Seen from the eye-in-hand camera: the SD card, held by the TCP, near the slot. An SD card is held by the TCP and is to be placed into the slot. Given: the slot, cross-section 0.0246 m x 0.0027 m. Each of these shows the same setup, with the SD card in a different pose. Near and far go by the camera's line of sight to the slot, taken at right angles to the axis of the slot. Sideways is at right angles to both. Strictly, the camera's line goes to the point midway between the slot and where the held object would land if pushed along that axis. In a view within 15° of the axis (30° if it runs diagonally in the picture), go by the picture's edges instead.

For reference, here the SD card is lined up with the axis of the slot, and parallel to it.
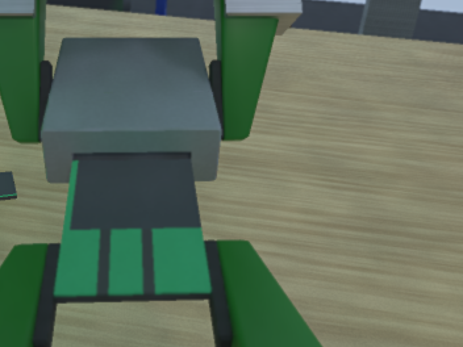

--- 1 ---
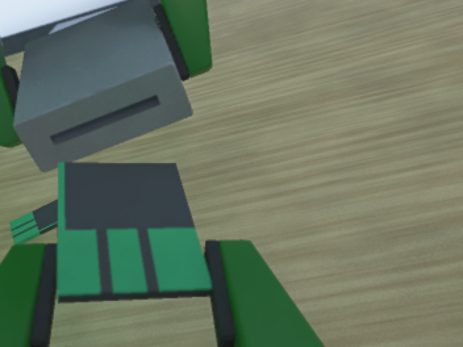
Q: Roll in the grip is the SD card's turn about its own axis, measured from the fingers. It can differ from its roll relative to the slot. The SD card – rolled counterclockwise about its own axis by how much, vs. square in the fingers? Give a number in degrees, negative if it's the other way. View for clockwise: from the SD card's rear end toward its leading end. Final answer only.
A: -6.2
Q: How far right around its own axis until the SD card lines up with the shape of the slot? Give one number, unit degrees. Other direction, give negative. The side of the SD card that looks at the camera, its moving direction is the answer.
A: -26.9
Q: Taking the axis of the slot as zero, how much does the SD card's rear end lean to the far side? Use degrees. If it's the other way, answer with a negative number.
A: 1.0
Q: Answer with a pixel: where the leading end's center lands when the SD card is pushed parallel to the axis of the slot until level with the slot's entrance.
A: (114, 140)
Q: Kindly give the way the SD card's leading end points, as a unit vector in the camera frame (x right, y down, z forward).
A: [-0.15, -0.53, 0.84]

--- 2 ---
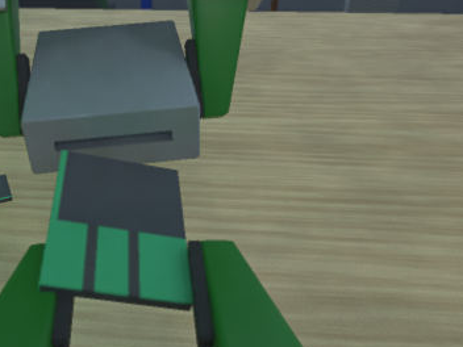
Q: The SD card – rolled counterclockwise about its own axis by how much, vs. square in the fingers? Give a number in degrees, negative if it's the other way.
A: -13.7
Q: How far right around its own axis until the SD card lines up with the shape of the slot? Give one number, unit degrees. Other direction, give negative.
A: -17.3
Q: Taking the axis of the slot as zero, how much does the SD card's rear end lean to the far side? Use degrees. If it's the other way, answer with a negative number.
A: -0.1
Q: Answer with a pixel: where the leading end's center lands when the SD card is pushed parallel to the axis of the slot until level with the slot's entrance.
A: (118, 148)
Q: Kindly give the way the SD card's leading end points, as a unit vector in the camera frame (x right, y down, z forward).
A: [-0.04, -0.56, 0.83]

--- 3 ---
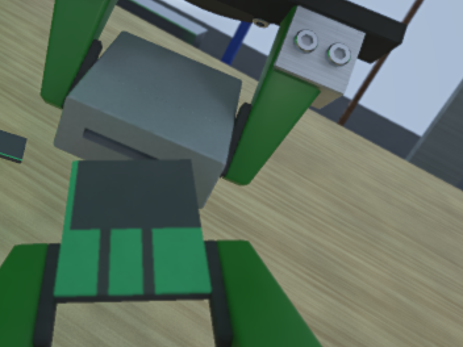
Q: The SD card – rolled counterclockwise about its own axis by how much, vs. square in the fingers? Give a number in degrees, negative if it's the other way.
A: 0.0
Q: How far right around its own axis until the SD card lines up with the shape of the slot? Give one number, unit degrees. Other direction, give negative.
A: 17.6
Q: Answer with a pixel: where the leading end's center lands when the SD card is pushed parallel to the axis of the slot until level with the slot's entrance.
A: (139, 148)
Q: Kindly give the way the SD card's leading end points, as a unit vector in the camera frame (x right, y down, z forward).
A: [-0.04, -0.56, 0.83]

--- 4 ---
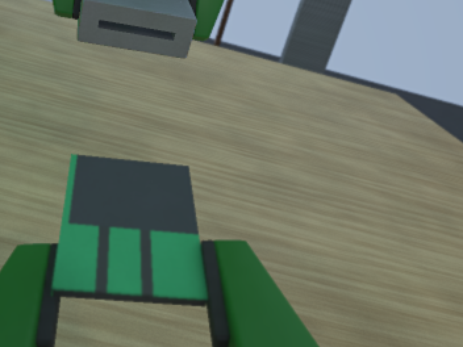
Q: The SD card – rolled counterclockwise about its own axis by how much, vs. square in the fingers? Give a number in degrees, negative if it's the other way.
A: -8.4
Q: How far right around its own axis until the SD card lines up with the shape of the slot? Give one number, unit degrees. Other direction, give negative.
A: 3.6
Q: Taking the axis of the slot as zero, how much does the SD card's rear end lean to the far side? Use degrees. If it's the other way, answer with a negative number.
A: 1.9
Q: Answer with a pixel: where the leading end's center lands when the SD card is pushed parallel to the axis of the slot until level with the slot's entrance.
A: (117, 30)
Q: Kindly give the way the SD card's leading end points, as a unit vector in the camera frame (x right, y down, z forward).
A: [-0.04, -0.56, 0.83]

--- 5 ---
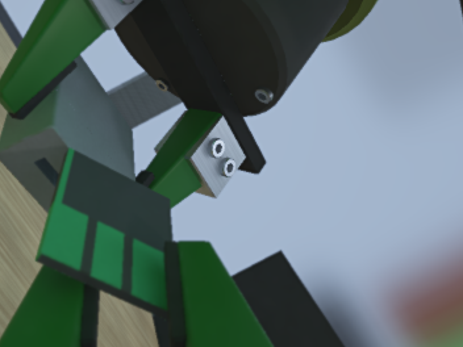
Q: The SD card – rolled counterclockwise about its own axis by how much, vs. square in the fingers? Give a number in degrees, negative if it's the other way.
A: -31.3
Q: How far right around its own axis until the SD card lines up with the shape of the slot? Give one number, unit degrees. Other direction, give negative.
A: 30.3
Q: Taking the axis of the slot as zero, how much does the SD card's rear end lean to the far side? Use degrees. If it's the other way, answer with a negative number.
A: -8.6
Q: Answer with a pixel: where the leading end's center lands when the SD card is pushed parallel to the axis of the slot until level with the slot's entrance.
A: (118, 169)
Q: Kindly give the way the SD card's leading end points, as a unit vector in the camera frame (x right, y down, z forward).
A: [-0.02, -0.41, 0.91]

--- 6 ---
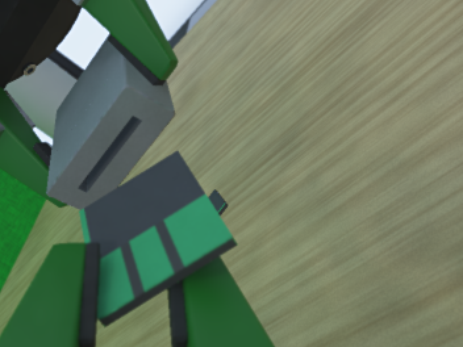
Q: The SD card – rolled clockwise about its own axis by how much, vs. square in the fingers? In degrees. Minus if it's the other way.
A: -29.7
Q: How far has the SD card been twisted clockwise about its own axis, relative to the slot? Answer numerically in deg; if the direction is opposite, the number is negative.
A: 27.2
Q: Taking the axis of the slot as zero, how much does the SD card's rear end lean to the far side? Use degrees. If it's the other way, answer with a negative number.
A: -9.2
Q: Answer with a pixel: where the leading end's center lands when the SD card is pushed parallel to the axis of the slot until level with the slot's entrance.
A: (126, 138)
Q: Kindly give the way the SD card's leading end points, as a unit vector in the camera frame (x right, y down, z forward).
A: [-0.22, -0.34, 0.92]

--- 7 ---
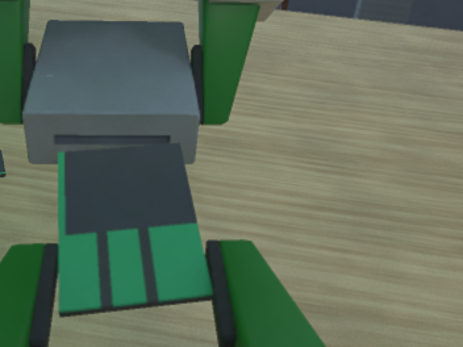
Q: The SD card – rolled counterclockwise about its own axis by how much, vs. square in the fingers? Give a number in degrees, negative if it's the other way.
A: -0.4
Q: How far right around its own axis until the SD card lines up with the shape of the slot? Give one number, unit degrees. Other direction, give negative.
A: 1.0
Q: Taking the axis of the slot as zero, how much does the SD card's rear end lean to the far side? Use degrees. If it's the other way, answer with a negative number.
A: 8.5
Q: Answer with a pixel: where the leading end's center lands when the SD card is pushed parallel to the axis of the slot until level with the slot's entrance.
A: (120, 129)
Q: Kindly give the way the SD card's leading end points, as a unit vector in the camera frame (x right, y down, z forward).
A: [-0.13, -0.70, 0.70]
